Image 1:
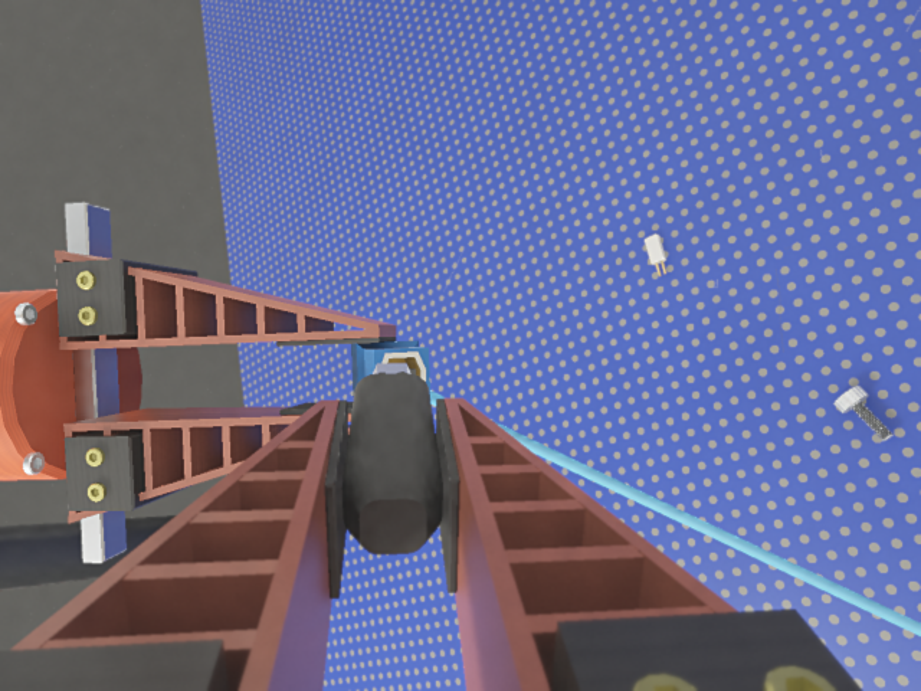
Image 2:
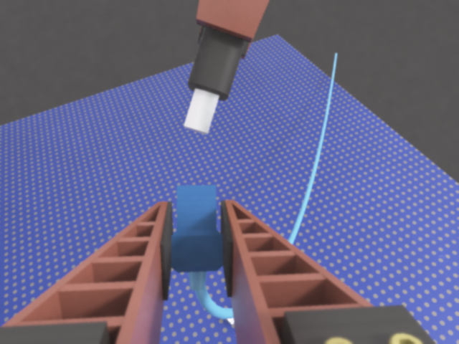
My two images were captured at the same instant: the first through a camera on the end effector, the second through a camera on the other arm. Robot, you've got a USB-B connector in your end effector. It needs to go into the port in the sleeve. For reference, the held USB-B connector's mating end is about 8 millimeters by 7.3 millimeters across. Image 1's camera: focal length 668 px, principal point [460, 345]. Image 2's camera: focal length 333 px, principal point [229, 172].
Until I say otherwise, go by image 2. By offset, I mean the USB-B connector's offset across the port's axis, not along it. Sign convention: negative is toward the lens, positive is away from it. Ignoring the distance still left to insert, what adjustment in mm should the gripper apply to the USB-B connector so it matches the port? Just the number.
6
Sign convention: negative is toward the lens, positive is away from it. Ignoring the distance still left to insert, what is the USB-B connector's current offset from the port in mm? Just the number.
-6
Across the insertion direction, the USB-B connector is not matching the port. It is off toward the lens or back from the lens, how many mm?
Toward the lens, 6 mm.
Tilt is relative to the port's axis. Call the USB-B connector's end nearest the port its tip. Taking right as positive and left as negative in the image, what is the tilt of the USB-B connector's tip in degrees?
-18°
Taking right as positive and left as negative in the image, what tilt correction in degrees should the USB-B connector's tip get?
18°
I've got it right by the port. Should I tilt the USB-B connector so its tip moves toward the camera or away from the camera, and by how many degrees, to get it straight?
Tip toward the camera, 12°
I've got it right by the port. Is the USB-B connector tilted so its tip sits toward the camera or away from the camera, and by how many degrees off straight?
Tip away from the camera, 12°
